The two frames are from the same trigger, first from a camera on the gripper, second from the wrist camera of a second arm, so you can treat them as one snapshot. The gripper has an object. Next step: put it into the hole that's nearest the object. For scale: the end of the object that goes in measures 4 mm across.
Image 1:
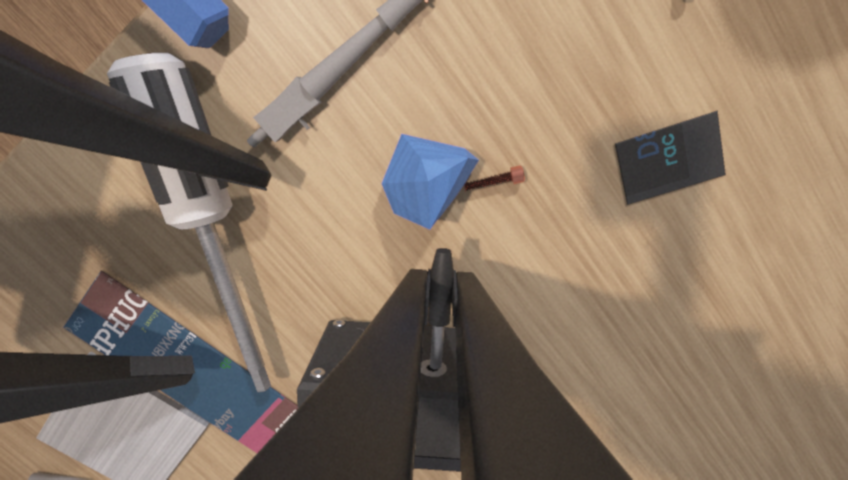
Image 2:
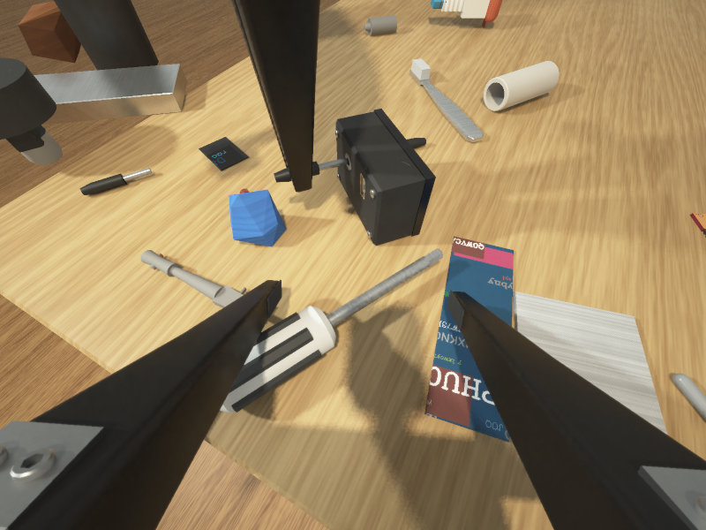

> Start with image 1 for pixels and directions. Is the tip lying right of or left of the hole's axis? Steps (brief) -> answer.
Tip at (435, 367), hole at (432, 367)
Gap along the axis ≈ 0.4 mm
Pushed straight in, it lands at (435, 368)
Its miss has a component of 2.9 px right
Scale that way ≈ 2.9 px/mm
Offset = 2.9 / 2.9 = 1.0 mm
Answer: right
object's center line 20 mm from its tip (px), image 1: (439, 315)
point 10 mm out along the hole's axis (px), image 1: (434, 342)
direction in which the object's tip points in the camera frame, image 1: [-0.05, 0.94, 0.34]
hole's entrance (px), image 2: (348, 161)
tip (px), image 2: (346, 160)
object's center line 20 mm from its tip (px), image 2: (314, 168)
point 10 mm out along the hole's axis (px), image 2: (332, 165)
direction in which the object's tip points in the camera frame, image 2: [0.93, -0.29, 0.21]
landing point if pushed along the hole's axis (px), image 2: (347, 160)
